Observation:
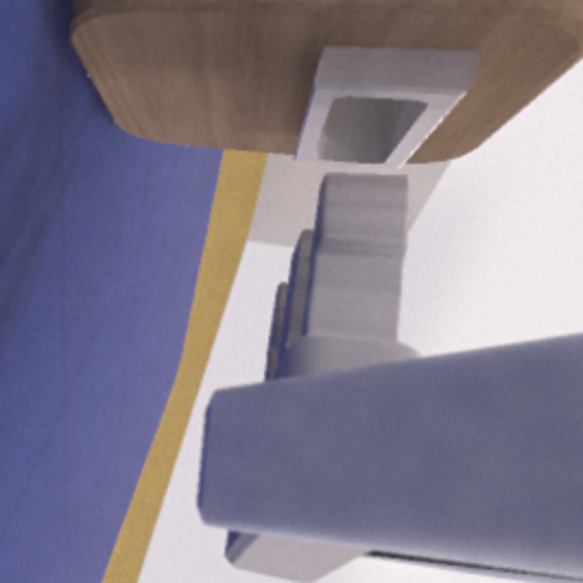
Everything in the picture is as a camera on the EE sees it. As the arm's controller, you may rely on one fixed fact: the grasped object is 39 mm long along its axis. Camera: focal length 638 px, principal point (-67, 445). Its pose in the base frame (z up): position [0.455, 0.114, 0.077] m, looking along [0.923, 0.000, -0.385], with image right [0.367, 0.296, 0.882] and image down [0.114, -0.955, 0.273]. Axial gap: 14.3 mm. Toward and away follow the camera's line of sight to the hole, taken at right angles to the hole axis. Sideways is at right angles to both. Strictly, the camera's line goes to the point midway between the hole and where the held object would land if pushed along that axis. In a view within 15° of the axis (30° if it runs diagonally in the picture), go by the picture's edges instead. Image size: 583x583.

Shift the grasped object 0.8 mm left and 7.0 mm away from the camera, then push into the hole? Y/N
No. Tilt the grasped object's rear end 9 deg left and 30 deg away from the camera, pivoting on its leading end. Turn it 4 deg counterclockwise, as seen from its rear end. Then make that move, and guide it straight in.

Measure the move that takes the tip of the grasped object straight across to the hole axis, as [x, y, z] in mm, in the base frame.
[6.8, 1.8, -0.3]

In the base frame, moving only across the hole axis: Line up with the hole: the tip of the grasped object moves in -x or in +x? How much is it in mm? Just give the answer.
6.8 mm +x

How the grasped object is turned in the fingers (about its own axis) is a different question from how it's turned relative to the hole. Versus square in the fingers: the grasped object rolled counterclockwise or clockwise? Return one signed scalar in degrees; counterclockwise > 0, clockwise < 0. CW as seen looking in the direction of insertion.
-34

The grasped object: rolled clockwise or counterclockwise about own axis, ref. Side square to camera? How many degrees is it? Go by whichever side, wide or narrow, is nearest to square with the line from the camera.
12 deg clockwise

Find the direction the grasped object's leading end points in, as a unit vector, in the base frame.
[0.26, 0.96, -0.12]

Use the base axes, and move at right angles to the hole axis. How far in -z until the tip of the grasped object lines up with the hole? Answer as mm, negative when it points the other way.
+0.3

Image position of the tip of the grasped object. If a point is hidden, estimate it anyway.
(333, 242)

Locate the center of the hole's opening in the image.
(361, 134)

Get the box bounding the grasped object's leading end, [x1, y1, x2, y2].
[275, 172, 411, 298]

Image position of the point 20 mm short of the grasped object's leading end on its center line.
(316, 388)

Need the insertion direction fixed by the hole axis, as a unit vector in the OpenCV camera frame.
[0.19, -0.95, -0.24]

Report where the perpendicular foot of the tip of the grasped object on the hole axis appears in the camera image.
(323, 250)

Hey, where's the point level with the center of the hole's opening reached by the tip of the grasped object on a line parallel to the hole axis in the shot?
(375, 116)
